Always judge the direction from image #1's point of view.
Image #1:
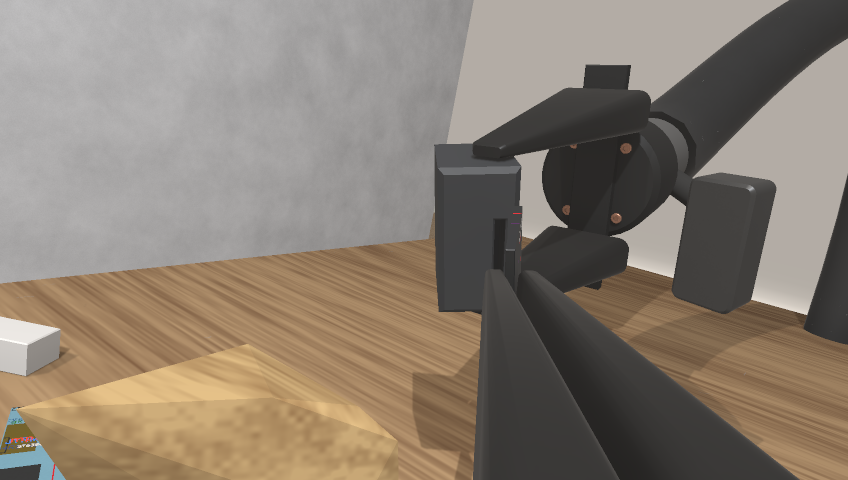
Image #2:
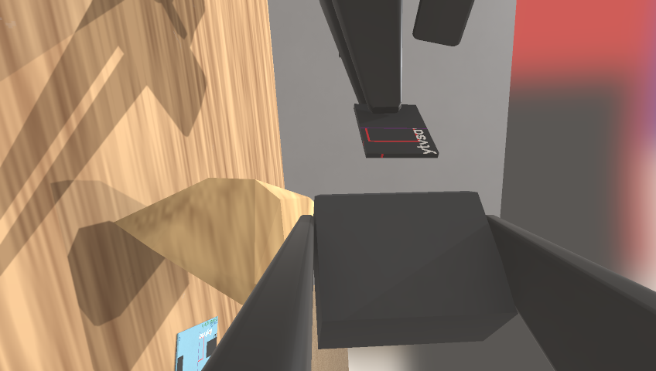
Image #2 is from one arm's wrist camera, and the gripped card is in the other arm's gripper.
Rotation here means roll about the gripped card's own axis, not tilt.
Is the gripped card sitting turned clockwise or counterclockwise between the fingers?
Counterclockwise

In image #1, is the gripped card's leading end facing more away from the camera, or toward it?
Away

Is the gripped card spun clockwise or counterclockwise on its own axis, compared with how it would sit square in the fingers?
Counterclockwise

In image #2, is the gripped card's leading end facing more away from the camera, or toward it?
Toward
